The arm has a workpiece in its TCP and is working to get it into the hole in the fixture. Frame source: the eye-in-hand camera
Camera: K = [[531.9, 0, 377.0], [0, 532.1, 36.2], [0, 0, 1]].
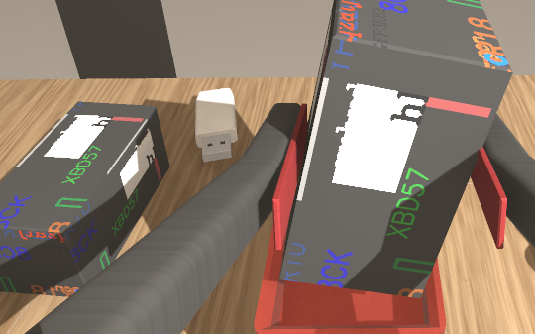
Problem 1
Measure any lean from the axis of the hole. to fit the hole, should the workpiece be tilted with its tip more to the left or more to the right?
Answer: right
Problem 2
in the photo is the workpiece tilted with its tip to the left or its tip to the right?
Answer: left
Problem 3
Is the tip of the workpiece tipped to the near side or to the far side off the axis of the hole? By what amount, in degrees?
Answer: 1° to the near side
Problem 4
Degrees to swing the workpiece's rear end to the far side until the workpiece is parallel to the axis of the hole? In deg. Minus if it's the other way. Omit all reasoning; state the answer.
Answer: -1
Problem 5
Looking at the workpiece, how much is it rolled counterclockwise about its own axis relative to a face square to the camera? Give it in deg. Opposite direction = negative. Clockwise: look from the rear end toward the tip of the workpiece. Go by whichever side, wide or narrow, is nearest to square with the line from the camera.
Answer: 12
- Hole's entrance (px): [352, 252]
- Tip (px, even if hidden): [352, 233]
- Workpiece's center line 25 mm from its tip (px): [374, 158]
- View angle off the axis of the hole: 39°
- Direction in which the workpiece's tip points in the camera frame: [-0.23, 0.86, 0.45]
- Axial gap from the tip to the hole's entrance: 6.9 mm
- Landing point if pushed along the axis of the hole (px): [352, 252]
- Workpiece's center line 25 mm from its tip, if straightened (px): [350, 158]
